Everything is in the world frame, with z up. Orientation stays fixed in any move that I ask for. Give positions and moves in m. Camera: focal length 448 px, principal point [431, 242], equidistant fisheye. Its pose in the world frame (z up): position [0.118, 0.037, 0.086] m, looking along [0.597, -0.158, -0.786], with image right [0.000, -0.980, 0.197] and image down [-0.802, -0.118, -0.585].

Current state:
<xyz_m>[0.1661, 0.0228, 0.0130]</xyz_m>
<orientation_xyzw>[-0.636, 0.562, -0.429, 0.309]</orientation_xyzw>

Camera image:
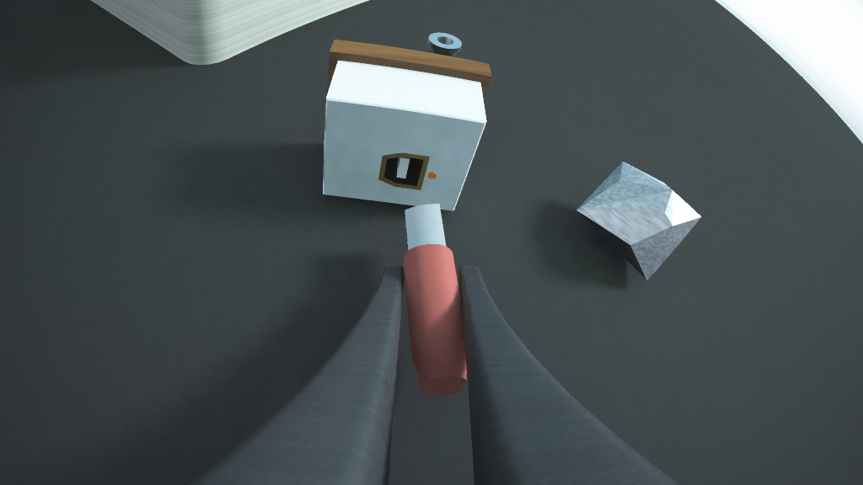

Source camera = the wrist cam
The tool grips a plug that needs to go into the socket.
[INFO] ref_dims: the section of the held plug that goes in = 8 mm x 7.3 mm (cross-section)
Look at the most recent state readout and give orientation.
[-0.636, 0.562, -0.429, 0.309]
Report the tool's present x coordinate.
0.1661
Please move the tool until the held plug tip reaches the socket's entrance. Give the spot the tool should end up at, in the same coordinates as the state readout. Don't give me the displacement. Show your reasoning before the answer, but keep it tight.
Now at [0.1661, 0.0228, 0.0130]
Move by [0.0122, 0.0048, 0.0008]
x: 0.1661 + 0.0122 = 0.1783
y: 0.0228 + 0.0048 = 0.0276
z: 0.0130 + 0.0008 = 0.0138
=> [0.1783, 0.0276, 0.0138]
